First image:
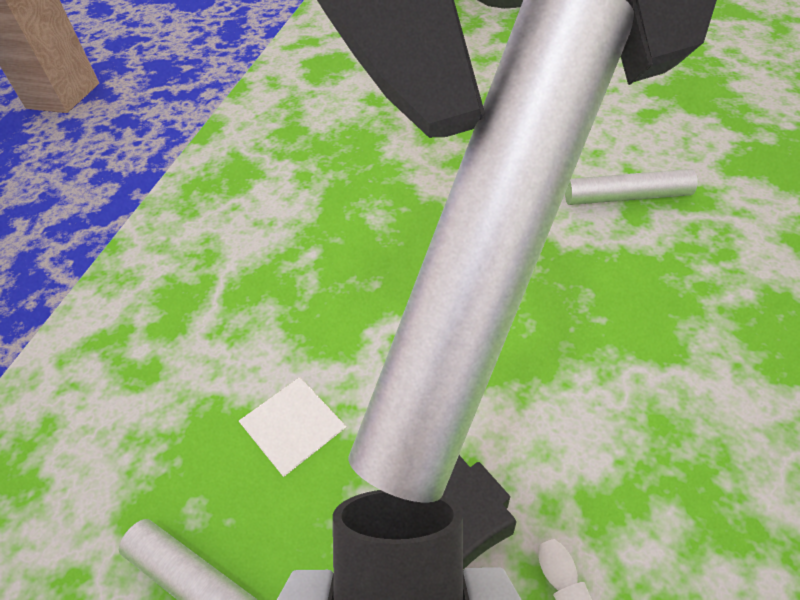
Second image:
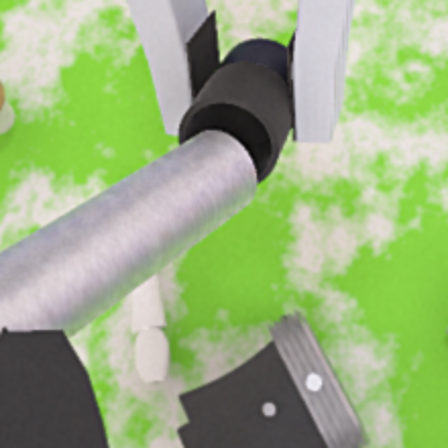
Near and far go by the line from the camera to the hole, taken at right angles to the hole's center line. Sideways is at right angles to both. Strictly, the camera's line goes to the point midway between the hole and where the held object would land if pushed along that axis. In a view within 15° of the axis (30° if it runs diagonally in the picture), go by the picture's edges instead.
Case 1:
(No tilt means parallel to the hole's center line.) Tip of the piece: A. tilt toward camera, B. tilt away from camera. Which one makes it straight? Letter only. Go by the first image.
A
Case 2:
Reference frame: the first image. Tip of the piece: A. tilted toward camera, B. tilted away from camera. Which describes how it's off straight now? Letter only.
B
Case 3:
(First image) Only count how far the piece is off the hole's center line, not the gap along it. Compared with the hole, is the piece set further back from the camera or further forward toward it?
Further back
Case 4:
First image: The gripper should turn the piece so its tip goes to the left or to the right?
So the tip goes to the right.
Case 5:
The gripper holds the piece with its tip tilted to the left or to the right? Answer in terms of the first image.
The tip is tilted to the left.
